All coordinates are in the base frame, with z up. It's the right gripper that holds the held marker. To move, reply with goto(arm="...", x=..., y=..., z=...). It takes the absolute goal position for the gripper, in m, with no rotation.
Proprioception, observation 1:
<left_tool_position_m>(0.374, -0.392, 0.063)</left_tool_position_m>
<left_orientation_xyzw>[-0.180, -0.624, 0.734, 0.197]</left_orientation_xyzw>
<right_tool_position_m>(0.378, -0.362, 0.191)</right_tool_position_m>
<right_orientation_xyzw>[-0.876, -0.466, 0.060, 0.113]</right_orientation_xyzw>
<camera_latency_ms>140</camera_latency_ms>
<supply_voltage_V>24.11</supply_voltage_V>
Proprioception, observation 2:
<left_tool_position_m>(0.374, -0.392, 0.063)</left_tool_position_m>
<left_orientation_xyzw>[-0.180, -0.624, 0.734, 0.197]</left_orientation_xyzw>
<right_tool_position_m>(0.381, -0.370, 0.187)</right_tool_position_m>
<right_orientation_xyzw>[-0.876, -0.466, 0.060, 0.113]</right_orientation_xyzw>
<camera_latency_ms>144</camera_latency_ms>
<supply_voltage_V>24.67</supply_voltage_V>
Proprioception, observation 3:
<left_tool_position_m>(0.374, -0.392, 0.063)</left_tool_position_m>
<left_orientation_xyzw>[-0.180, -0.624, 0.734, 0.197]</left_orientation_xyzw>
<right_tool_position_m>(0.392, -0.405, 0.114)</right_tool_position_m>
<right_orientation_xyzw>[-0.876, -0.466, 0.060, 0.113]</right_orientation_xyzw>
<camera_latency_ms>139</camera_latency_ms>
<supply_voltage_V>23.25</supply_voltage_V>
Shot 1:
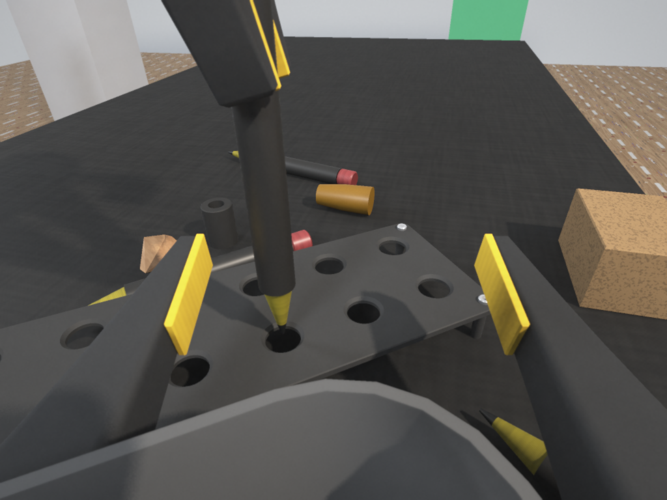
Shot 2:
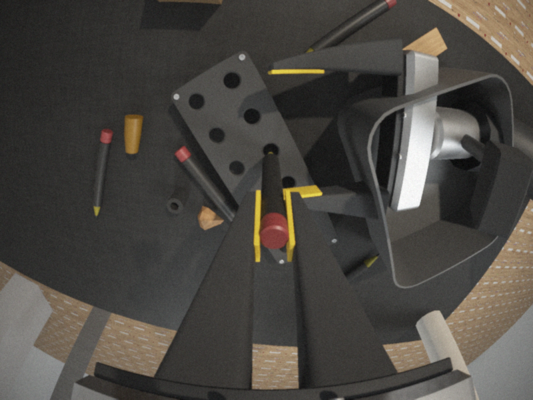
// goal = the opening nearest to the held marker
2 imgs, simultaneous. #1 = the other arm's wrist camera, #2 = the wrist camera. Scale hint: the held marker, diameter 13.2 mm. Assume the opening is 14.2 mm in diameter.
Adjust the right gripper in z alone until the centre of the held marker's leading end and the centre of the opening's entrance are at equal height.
goto(arm="right", x=0.392, y=-0.405, z=0.113)
